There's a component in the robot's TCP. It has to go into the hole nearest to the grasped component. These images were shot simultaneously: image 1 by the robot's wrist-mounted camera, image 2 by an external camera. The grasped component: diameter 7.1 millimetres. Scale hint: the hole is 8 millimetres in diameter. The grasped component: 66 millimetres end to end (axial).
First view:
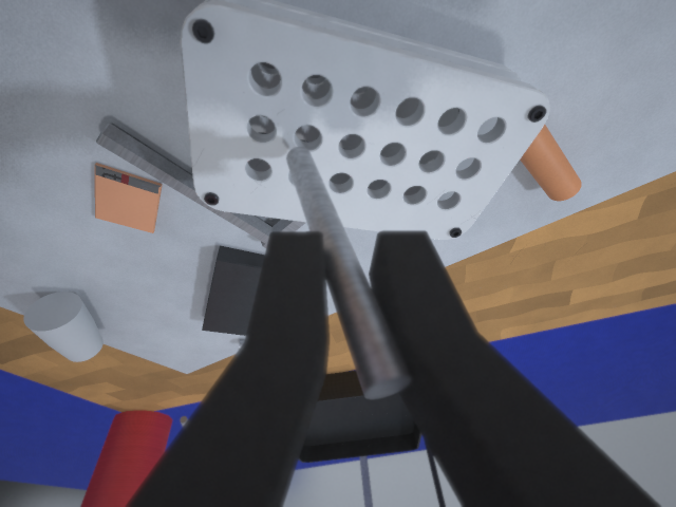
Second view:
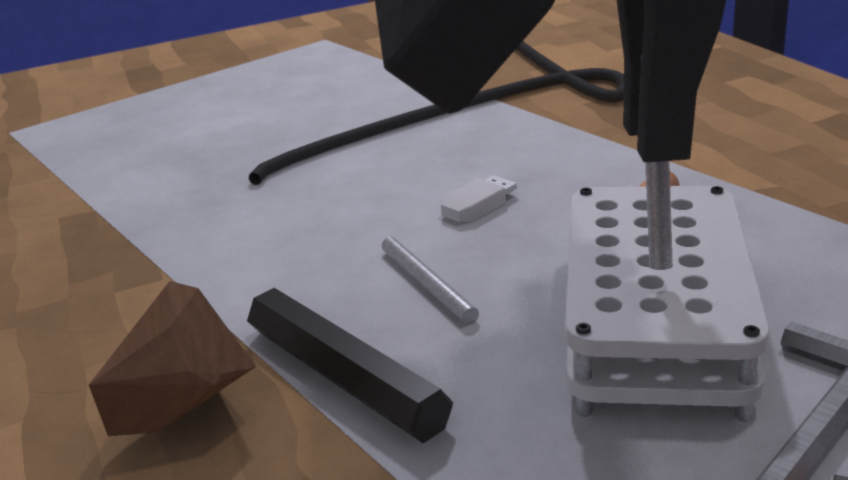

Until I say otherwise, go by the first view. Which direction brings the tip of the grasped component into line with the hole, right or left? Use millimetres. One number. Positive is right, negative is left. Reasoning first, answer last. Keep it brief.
Tip at [299, 158], hole at [307, 138]
Gap along the axis ≈ 7.1 mm
Pushed straight in, it lands at [299, 145]
Its miss has a component of 8.7 px left
Scale that way ≈ 3.43 px/mm
Offset = 8.7 / 3.43 = 2.5 mm
Final answer: 2.5

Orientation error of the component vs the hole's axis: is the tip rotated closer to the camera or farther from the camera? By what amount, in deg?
1° farther

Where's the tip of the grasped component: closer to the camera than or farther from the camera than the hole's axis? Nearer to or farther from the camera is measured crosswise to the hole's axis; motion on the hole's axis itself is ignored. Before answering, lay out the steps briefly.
The first view: tip at [299, 158], hole at [307, 138]
The second view: tip at [661, 266], hole at [651, 281]
Let g be the gap along the axis, d the offset away from the first view's camera, and s the offset to the right in the first view
s ≈ -2.6 mm
In the first view it looks 5.2 mm out along the axis: 0.45 g + 0.89 d + 0.03 s = 5.2
In the second view it looks 5.0 mm out along the axis: 0.85 g + 0.12 d + 0.51 s = 5.0
Solving: g = 7.1 mm, d = 2.3 mm
Final answer: farther
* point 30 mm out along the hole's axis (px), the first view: [309, 202]
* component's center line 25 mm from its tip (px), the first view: [320, 213]
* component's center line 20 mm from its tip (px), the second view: [658, 204]
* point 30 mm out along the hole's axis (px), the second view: [654, 197]
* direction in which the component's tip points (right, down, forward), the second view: [0.11, 0.95, 0.30]
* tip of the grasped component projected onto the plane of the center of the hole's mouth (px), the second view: [660, 285]

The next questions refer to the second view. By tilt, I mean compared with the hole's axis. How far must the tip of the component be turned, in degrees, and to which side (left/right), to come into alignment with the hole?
4 degrees, left

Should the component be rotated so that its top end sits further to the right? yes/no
yes

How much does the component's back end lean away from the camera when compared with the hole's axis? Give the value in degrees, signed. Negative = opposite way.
11

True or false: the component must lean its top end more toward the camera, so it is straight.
True
